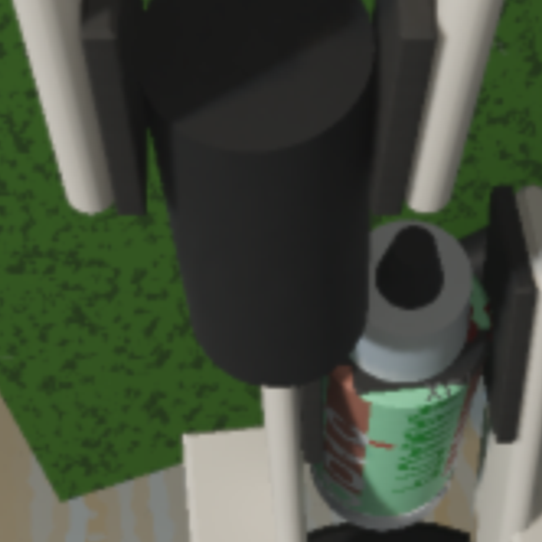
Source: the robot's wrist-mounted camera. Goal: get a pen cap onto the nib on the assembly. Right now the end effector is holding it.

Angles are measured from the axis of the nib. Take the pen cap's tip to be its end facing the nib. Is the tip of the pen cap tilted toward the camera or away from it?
toward
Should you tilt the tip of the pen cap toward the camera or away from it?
away
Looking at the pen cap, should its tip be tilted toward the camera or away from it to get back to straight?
away
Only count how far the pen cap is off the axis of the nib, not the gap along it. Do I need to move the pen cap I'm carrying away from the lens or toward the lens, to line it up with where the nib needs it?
I need to move it away from the lens.
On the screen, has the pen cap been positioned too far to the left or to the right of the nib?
It has been positioned too far to the left.
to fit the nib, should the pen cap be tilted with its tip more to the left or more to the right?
left
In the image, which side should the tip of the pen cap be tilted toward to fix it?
Left
